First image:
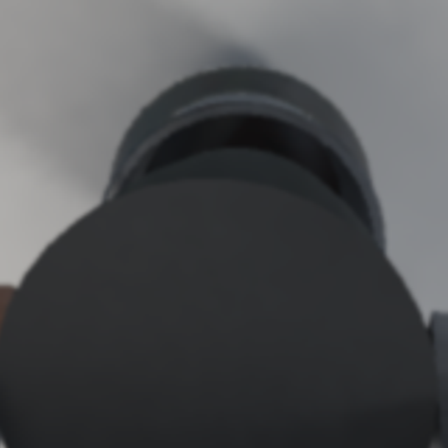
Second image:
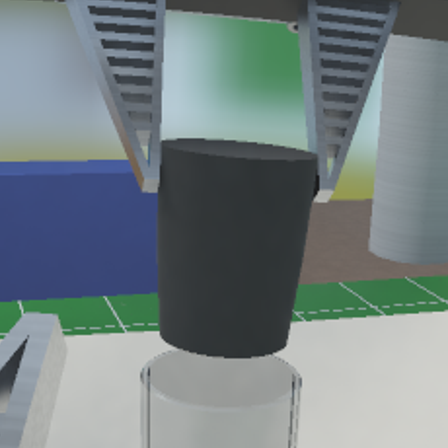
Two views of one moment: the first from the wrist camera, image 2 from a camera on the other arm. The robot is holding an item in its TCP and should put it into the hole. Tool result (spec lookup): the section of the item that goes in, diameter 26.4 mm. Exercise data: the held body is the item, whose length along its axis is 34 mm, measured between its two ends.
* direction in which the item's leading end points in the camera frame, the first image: [-0.03, -0.17, 0.98]
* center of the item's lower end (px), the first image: [236, 271]
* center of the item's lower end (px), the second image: [223, 336]

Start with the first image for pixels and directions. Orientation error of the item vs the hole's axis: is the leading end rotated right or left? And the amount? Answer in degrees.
right, 2.3°

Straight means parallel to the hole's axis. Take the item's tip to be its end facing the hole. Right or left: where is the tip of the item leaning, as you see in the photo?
right
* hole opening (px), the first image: [240, 248]
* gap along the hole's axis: 7.2 mm
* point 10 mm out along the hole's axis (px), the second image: [223, 323]

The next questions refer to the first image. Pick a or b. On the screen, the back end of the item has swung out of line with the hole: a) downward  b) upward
a
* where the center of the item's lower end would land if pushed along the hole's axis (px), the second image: [222, 372]
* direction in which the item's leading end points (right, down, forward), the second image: [-0.11, 0.97, 0.20]
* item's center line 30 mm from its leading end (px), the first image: [216, 379]
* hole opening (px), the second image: [221, 374]
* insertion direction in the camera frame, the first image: [-0.07, -0.13, 0.99]
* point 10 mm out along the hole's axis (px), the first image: [240, 267]

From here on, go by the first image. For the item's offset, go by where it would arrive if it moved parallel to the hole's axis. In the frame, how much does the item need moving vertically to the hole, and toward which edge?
1.0 mm, toward the top edge

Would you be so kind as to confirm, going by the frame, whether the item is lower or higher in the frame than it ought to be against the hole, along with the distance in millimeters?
Lower, 1.0 mm
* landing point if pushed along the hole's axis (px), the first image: [236, 258]

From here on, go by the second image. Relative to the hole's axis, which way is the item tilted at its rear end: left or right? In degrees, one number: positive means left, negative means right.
-1.7
